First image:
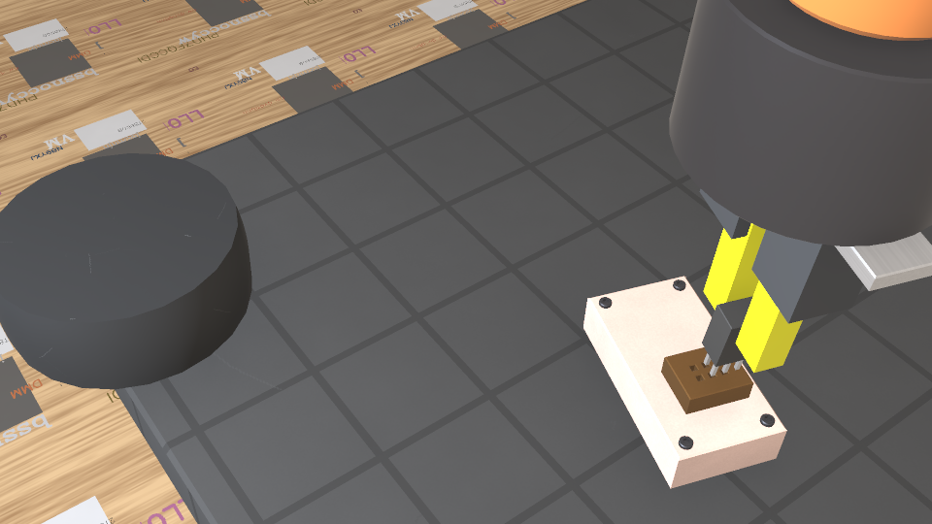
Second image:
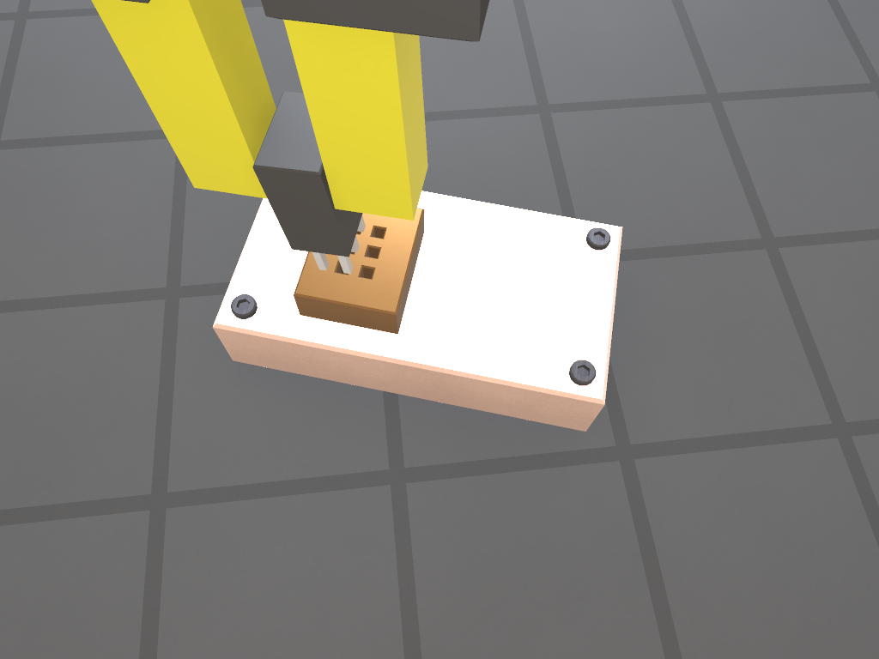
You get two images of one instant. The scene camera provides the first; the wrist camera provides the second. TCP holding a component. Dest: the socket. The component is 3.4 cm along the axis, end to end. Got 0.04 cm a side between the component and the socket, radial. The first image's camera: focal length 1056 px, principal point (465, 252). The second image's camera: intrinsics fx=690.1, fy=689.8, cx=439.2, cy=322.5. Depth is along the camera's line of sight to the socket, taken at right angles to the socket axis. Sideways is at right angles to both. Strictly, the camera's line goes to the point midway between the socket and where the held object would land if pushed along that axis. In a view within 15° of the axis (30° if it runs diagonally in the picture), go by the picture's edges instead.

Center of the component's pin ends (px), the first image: (721, 365)
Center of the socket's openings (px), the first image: (708, 369)
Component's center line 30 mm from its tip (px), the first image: (742, 318)
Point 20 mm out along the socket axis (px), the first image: (718, 334)
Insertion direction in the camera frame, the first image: [-0.02, 0.71, 0.70]
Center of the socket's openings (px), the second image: (361, 249)
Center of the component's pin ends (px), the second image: (342, 247)
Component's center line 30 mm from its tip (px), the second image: (306, 146)
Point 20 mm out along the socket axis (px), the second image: (352, 191)
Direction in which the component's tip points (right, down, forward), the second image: [0.07, 0.46, 0.89]
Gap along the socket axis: 4.4 mm
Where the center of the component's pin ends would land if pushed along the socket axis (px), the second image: (344, 258)
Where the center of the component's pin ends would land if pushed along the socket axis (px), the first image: (719, 373)

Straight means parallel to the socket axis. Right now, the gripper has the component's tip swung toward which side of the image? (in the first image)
Left

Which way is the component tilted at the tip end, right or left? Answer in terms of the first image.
Left

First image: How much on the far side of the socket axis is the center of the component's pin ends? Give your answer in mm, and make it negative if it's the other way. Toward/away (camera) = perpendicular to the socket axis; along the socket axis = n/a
-0.2

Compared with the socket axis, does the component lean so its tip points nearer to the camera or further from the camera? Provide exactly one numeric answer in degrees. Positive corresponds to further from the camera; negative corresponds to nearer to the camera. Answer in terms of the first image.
4

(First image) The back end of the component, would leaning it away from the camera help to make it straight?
Yes

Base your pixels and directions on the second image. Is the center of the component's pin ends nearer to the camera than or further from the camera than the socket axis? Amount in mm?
Nearer, 1.6 mm

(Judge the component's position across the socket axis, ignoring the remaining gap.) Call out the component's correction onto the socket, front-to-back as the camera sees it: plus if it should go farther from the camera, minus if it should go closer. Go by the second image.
+1.6 mm
